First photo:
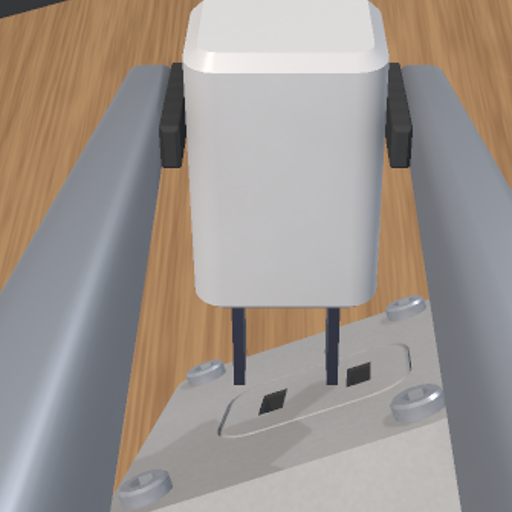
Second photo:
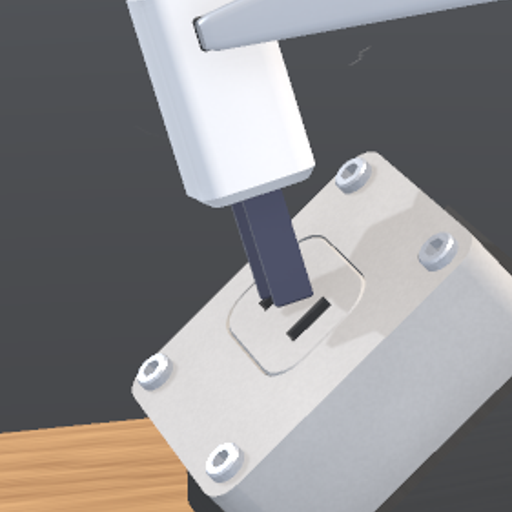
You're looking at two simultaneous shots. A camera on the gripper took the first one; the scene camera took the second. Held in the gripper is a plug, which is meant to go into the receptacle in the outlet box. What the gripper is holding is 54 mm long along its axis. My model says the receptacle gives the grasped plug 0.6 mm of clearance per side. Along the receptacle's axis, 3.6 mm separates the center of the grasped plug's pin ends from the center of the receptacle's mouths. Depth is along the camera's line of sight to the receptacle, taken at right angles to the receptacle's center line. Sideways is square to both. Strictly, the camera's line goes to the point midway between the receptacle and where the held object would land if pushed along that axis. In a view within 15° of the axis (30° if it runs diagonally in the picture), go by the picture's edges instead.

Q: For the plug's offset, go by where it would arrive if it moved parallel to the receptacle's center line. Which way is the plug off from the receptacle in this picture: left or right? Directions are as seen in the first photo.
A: left

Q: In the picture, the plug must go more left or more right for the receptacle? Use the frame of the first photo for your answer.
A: More right

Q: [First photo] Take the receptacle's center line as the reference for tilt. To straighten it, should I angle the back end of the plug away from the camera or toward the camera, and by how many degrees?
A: Away from the camera, 32 degrees

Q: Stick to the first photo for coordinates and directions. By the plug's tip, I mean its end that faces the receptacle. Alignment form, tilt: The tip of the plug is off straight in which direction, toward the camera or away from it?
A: The tip is off straight by 32° away from the camera.

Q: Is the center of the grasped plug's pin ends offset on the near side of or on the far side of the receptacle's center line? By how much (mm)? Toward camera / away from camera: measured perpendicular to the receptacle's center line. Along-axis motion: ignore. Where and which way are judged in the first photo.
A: Far side, 0.6 mm

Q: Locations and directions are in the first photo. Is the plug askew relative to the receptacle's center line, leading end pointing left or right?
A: Left

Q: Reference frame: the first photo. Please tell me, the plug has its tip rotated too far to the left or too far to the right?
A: Too far to the left.
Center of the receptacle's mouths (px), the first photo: [315, 387]
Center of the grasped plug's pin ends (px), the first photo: [285, 370]
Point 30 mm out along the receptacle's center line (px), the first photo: [244, 185]
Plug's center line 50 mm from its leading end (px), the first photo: [285, 52]
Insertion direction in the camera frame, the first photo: [0.33, 0.94, 0.01]
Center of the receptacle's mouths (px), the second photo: [294, 303]
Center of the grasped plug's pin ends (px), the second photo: [286, 298]
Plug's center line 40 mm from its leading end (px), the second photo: [212, 58]
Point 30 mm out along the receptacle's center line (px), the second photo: [176, 187]
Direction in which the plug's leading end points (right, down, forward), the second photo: [0.30, 0.95, 0.09]
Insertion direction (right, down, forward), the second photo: [0.64, 0.62, 0.45]
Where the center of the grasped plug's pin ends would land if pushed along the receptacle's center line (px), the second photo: [300, 311]
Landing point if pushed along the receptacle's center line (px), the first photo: [294, 394]
